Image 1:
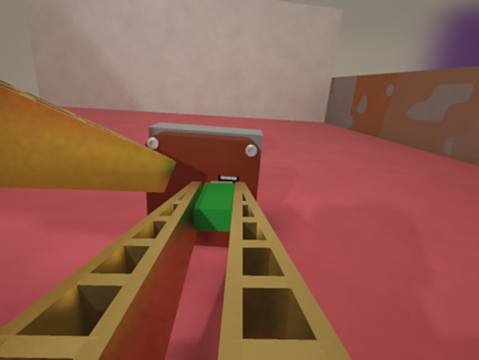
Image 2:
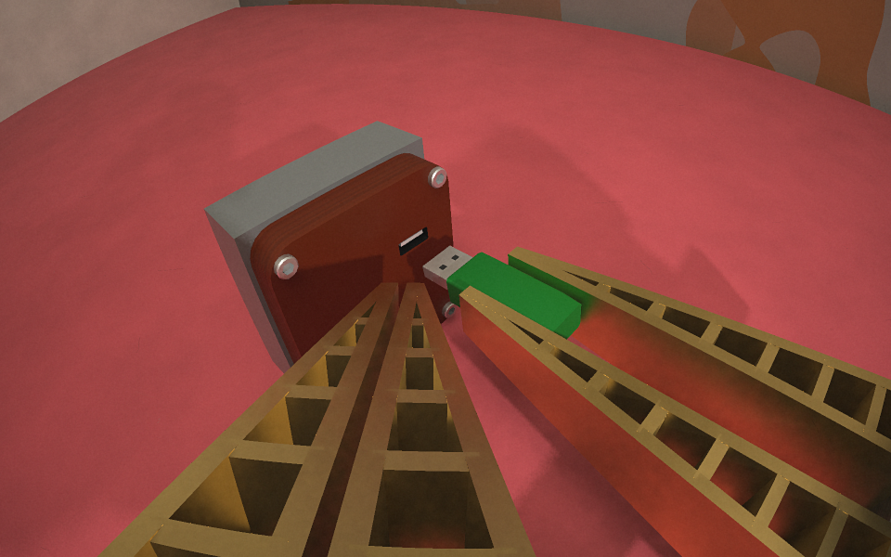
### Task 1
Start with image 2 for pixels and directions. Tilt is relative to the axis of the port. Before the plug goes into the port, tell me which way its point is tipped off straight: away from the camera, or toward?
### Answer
Away
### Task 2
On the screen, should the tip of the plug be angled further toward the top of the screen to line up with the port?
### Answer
Yes
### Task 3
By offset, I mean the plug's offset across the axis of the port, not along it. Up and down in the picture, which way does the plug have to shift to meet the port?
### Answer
Up
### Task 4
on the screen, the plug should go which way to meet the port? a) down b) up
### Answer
b
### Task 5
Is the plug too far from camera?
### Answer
No
